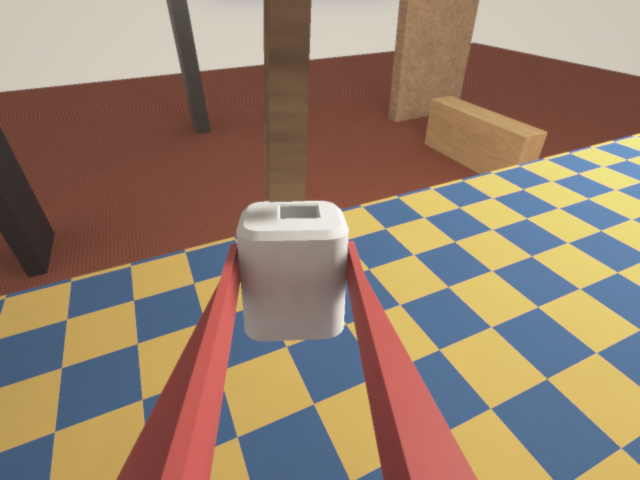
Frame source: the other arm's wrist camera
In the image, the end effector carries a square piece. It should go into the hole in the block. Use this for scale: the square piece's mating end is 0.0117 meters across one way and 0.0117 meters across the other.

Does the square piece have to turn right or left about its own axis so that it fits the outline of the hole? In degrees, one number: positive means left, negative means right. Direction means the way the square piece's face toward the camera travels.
12

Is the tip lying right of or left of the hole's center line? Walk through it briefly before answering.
Tip at (284, 197), hole at (298, 210)
Gap along the axis ≈ 5.4 mm
Pushed straight in, it lands at (284, 212)
Its miss has a component of 14.2 px left
Scale that way ≈ 2.87 px/mm
Offset = 14.2 / 2.87 = 4.9 mm
Answer: left

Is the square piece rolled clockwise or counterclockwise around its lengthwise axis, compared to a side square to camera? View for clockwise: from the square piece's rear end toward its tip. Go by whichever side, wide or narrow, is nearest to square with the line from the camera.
counterclockwise

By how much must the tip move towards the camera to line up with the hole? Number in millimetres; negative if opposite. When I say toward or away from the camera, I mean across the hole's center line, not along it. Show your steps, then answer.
Tip at (284, 197), hole at (298, 210)
Gap along the axis ≈ 5.4 mm
Pushed straight in, it lands at (284, 212)
Its miss has a component of 1.5 px towards the camera
Scale that way ≈ 1.01 px/mm
Offset = 1.5 / 1.01 = 1.5 mm
Answer: -1.5

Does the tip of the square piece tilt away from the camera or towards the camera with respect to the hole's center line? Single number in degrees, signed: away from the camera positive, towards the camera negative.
-5

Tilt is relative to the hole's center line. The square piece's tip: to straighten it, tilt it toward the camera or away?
Away, by 5°.

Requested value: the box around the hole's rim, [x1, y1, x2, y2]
[279, 204, 318, 218]

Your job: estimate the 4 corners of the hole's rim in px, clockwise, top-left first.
(279, 204), (316, 204), (318, 217), (279, 218)

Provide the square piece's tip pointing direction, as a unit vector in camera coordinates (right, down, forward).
[-0.05, 0.94, 0.34]

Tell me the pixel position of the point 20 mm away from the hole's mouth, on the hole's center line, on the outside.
(298, 153)

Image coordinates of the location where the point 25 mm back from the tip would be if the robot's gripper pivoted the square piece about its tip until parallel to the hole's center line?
(281, 121)
